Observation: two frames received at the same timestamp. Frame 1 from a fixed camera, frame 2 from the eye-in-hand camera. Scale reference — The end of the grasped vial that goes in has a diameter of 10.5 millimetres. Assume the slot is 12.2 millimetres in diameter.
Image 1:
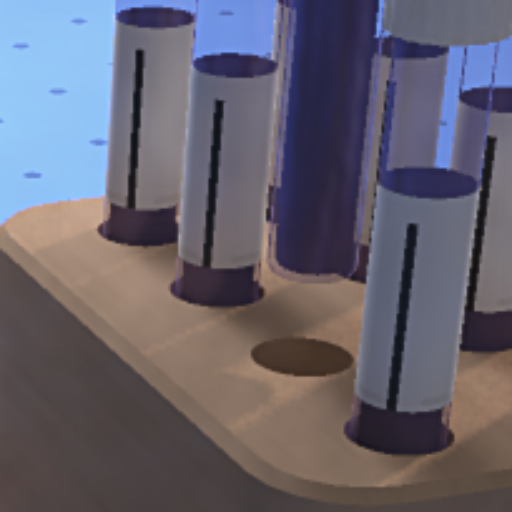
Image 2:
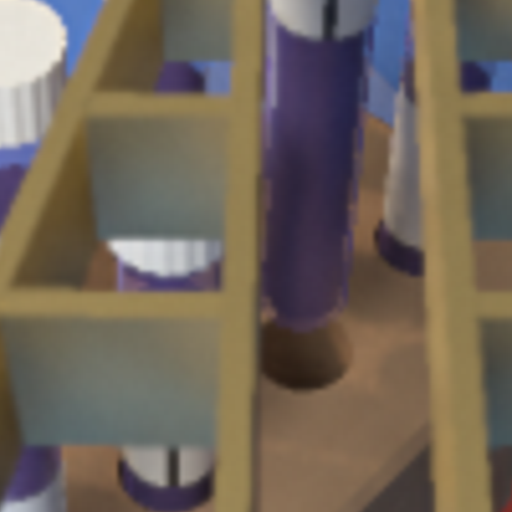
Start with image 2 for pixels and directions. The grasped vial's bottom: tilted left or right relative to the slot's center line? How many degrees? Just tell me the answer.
0.2° right
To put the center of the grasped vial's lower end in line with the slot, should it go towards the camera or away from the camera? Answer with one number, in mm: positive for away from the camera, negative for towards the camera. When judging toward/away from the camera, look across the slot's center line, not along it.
0.2
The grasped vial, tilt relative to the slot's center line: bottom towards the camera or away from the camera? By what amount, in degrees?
0.0°
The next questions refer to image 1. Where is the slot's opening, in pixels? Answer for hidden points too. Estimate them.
[301, 356]
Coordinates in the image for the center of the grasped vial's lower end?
[311, 269]
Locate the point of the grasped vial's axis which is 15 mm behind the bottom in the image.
[323, 147]
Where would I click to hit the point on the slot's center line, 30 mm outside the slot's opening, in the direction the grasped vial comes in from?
[325, 114]
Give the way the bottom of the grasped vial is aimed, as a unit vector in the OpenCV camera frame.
[0.02, 0.88, 0.47]
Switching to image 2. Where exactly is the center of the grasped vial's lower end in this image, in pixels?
[301, 297]
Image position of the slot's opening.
[302, 350]
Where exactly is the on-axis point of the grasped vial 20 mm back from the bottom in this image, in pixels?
[309, 188]
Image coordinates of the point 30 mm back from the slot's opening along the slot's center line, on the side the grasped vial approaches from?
[316, 192]
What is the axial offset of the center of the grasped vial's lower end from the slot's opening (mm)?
10.9
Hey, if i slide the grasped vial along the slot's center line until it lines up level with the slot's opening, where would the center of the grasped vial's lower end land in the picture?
[297, 350]
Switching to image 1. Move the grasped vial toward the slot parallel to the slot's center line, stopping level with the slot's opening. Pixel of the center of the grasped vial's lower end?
[303, 354]
